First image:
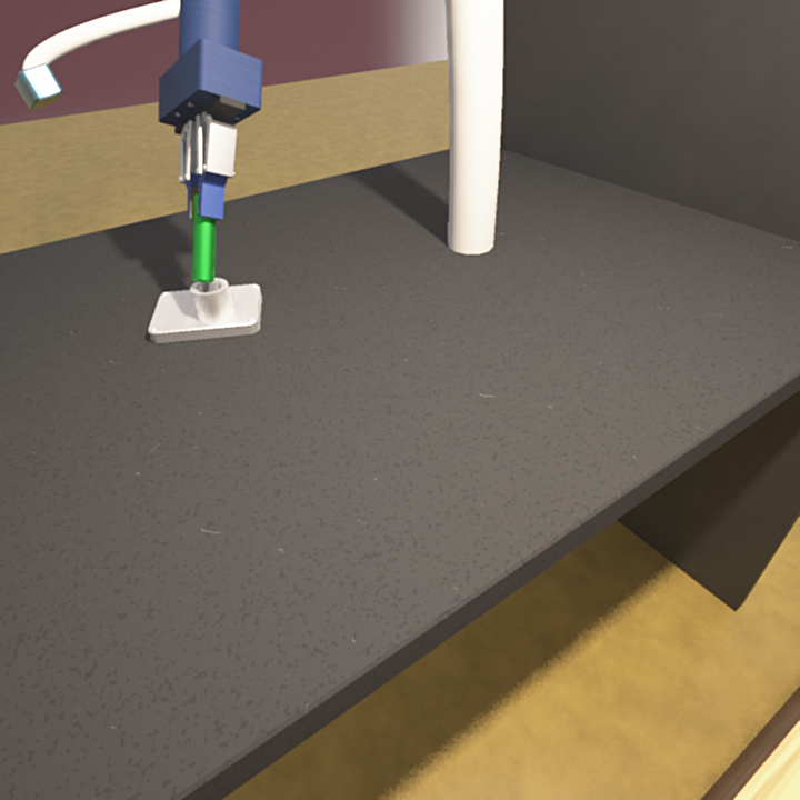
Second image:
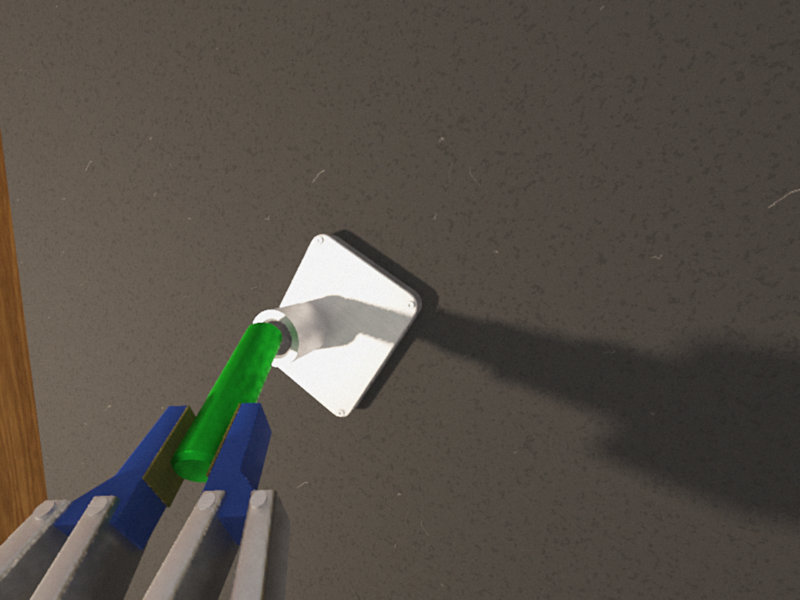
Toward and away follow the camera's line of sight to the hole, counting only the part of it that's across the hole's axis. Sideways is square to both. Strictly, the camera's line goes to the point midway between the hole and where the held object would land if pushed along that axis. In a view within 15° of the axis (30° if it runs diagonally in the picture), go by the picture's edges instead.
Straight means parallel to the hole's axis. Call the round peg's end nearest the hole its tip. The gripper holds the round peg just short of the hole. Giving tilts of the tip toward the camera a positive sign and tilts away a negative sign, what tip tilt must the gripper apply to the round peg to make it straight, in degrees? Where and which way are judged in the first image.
-28.3°

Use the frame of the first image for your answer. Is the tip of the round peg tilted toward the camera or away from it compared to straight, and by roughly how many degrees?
Toward the camera, 28.3°

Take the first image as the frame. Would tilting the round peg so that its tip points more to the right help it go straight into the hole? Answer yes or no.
yes

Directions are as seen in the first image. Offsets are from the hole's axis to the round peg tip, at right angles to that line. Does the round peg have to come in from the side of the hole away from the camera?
No

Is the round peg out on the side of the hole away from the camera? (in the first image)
No

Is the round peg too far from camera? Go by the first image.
No

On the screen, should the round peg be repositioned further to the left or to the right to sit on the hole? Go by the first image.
It should be repositioned further to the right.

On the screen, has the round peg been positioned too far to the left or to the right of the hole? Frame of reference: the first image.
It has been positioned too far to the left.

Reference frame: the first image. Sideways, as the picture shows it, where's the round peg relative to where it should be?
Too far left
